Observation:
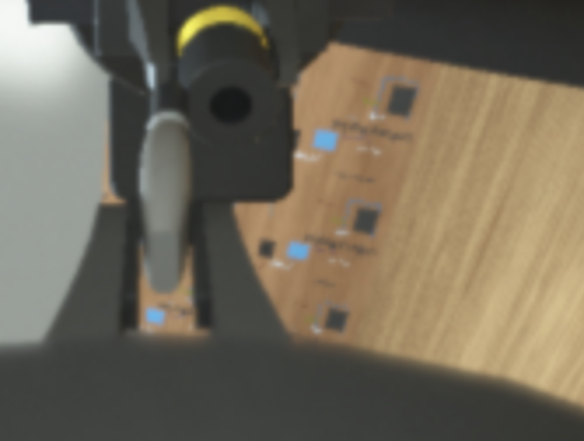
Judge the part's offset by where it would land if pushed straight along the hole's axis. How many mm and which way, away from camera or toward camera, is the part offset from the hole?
3 mm toward the camera.
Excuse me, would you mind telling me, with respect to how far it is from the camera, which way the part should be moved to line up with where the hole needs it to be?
Farther from the camera
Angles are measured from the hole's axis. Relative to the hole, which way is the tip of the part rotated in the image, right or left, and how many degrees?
Right, 2 degrees
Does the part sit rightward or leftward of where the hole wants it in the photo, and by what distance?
Leftward, 9 mm
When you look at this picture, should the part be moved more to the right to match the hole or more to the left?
right
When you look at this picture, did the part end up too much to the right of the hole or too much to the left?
left
